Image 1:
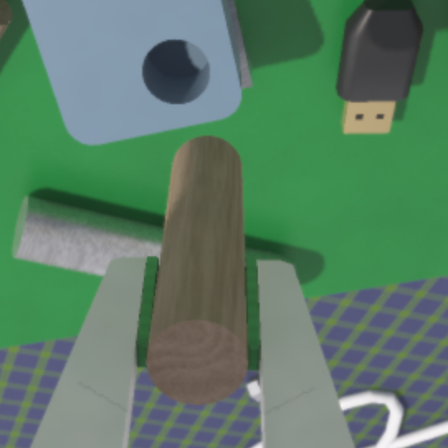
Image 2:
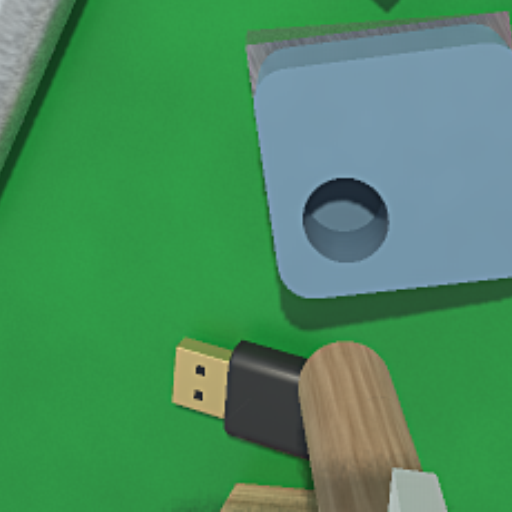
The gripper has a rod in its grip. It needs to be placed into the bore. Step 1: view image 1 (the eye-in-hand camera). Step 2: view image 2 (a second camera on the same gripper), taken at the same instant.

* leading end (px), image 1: (207, 168)
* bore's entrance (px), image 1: (176, 72)
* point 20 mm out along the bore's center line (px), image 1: (171, 112)
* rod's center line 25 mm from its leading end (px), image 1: (204, 229)
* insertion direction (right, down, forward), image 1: [0.01, -0.58, 0.81]
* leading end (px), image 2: (344, 387)
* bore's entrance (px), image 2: (345, 220)
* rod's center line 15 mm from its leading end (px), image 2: (361, 452)
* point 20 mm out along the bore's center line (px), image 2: (350, 267)
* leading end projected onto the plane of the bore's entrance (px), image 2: (336, 262)
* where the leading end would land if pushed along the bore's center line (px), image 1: (210, 76)

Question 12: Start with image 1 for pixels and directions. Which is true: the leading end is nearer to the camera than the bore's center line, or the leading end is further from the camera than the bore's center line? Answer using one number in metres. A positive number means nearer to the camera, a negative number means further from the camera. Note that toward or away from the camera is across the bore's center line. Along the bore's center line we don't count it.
-0.0004

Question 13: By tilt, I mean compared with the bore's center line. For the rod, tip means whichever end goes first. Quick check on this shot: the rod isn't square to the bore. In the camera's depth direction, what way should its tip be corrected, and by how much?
Toward the camera, 6°

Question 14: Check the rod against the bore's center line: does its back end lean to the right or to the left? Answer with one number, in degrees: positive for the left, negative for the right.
1

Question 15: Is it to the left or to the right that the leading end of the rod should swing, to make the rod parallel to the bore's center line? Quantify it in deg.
left, 1°
